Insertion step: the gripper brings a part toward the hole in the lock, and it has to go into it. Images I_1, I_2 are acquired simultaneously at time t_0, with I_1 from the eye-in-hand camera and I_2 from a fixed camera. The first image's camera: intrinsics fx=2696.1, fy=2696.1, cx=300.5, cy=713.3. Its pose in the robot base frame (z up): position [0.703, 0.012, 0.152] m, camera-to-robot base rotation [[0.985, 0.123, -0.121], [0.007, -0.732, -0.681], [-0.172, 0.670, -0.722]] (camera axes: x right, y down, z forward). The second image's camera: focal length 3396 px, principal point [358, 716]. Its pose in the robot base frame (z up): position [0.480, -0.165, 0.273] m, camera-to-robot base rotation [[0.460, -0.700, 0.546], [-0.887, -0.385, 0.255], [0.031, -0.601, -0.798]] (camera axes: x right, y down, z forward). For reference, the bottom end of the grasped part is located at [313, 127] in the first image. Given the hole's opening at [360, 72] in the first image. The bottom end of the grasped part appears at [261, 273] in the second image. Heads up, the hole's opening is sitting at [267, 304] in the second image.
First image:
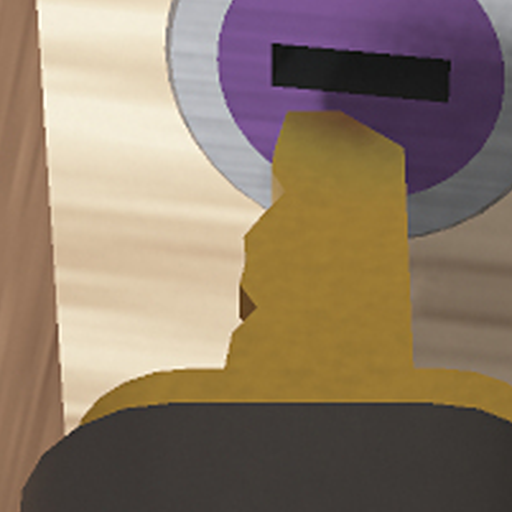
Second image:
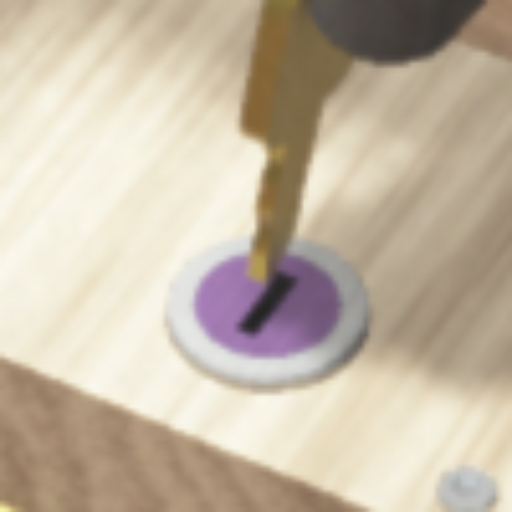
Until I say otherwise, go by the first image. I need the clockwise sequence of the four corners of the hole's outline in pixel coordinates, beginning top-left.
[271, 42], [450, 59], [448, 102], [271, 85]
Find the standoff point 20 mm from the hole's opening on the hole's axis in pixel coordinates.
[290, 294]
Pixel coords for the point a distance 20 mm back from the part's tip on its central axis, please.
[315, 399]
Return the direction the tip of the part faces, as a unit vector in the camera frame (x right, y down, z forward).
[0.00, -0.74, 0.67]
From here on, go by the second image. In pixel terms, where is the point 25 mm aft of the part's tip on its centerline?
[306, 62]
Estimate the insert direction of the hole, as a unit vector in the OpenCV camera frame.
[-0.03, 0.60, 0.80]
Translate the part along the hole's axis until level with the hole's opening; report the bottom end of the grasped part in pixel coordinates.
[261, 313]
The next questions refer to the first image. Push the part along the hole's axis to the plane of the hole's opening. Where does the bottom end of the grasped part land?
[332, 71]
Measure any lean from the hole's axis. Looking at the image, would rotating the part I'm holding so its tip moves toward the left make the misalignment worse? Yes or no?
Yes
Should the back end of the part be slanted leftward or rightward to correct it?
It should be slanted leftward.
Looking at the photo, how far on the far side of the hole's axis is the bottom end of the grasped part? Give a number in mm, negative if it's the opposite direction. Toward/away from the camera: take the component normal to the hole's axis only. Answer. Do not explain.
0.4
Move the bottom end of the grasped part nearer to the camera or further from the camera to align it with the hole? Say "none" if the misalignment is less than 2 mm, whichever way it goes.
none
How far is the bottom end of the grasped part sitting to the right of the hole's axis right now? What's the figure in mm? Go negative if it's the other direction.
-1.4
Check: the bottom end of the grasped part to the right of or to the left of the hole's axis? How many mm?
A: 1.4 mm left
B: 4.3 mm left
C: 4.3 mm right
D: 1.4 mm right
A
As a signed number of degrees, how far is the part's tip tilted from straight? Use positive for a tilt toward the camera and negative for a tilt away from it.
+2°
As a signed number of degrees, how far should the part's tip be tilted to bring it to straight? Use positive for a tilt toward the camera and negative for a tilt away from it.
-2°
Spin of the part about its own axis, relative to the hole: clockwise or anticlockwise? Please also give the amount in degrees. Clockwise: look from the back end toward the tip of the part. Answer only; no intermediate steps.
0°
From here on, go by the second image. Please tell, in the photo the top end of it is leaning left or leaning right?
right
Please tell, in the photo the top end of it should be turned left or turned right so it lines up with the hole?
left
